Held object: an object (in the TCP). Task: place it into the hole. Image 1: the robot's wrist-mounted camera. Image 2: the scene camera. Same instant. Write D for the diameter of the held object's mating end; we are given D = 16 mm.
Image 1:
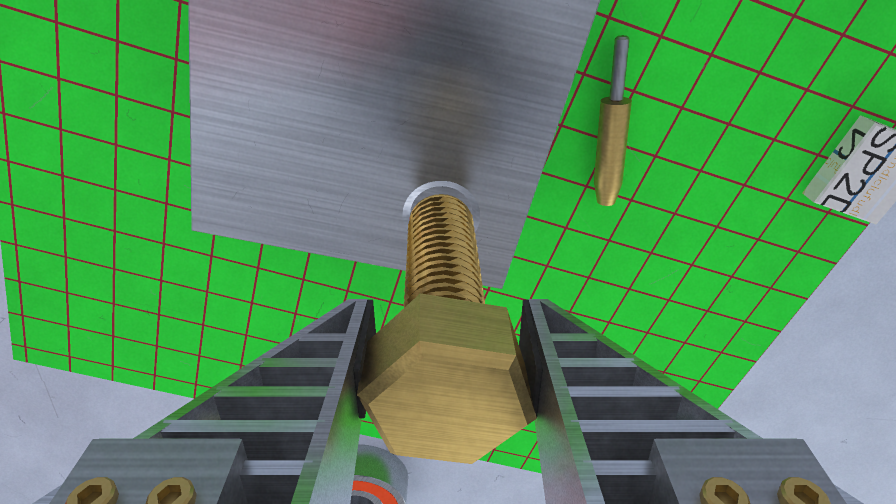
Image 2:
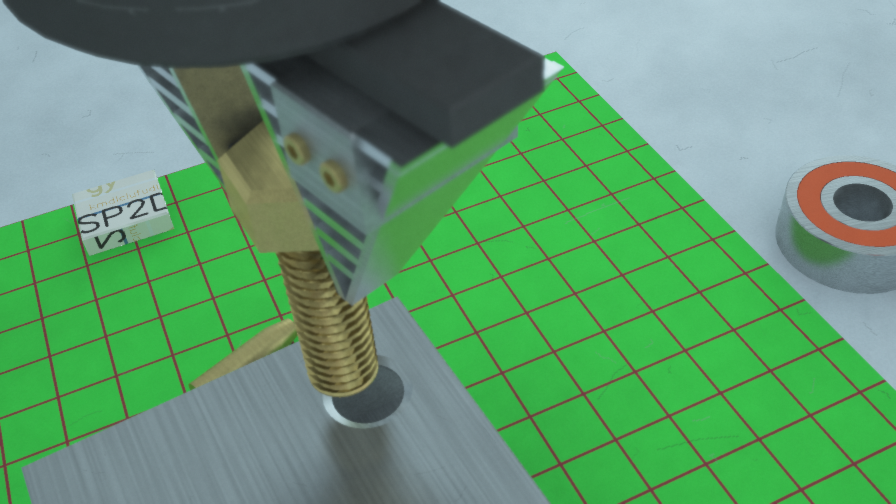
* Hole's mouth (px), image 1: (441, 216)
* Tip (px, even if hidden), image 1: (440, 221)
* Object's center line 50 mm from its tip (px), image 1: (447, 366)
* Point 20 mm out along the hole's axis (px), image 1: (440, 255)
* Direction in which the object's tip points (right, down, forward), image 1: [-0.03, -0.54, 0.84]
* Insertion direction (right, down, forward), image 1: [0.00, -0.52, 0.85]
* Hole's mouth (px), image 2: (367, 390)
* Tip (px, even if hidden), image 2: (343, 370)
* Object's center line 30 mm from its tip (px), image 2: (322, 272)
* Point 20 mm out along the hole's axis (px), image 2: (356, 334)
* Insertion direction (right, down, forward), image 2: [0.05, 0.70, 0.71]
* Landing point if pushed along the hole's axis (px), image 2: (350, 402)
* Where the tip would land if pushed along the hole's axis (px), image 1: (441, 199)
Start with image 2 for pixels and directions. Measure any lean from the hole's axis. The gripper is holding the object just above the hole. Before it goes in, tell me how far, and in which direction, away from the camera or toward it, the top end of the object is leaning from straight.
2 degrees, away from the camera
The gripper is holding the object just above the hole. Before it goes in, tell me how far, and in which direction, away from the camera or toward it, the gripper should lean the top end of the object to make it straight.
2 degrees, toward the camera
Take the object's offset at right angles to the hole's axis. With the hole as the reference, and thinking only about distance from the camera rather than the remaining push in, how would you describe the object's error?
Closer to the camera than the target
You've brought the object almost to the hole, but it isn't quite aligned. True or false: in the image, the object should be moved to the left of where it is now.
False
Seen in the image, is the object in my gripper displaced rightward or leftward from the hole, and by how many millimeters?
Leftward, 4.3 mm
